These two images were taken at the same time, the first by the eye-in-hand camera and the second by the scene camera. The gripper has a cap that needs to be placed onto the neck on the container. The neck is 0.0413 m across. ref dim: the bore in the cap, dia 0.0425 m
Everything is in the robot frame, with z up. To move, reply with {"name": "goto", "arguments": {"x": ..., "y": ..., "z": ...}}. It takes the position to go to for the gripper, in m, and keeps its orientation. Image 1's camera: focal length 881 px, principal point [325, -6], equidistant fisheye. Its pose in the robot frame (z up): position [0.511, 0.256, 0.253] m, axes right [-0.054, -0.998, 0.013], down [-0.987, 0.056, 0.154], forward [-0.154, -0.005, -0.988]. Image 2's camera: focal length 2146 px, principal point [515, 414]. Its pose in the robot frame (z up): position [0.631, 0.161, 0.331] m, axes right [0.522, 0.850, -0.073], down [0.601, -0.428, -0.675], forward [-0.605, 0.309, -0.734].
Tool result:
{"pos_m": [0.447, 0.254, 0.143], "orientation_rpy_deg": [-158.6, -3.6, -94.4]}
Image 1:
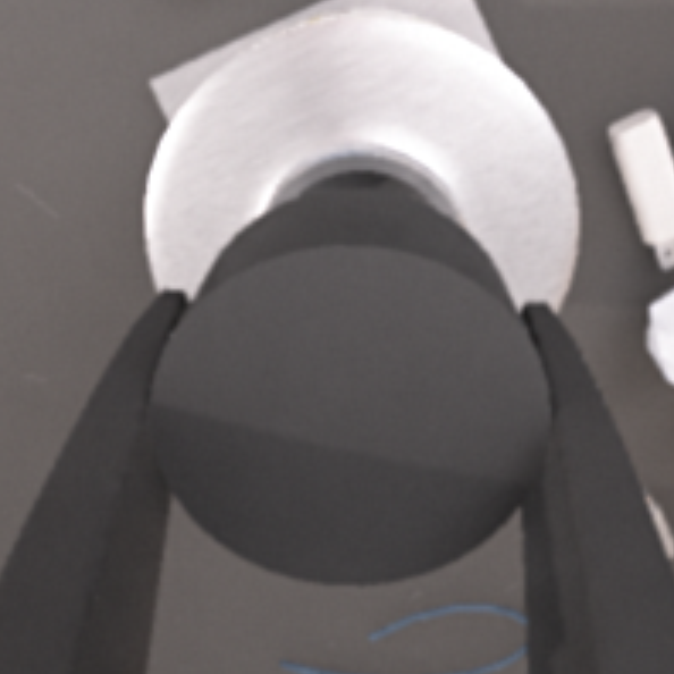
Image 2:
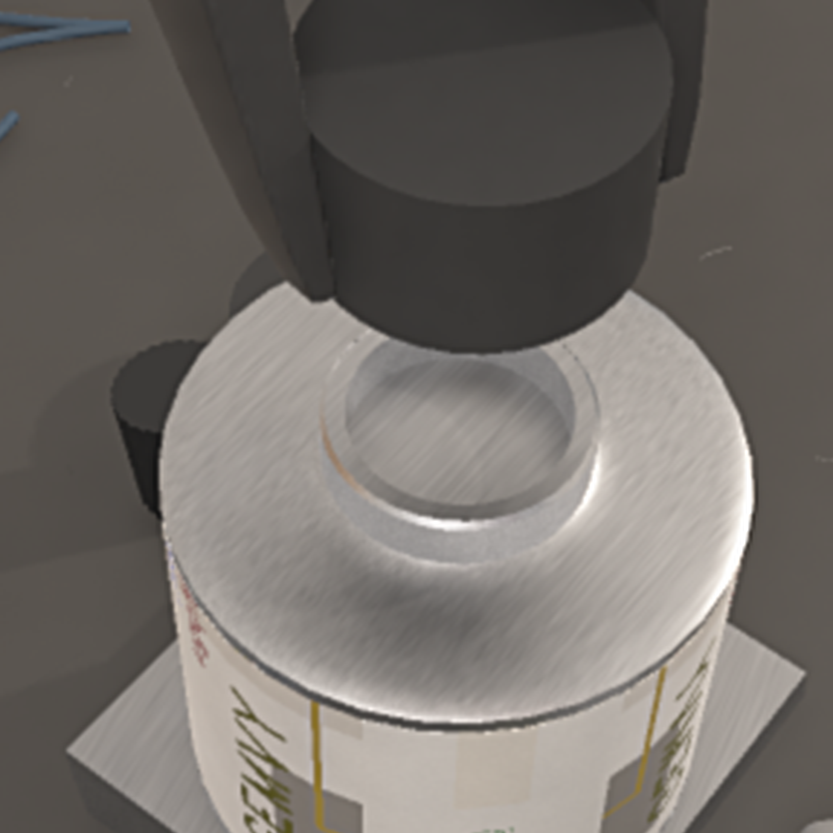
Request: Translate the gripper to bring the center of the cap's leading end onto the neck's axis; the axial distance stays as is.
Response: {"name": "goto", "arguments": {"x": 0.447, "y": 0.254, "z": 0.143}}
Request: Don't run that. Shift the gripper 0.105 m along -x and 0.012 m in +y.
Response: {"name": "goto", "arguments": {"x": 0.342, "y": 0.266, "z": 0.143}}
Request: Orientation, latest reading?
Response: [-158.6, -3.6, -94.4]
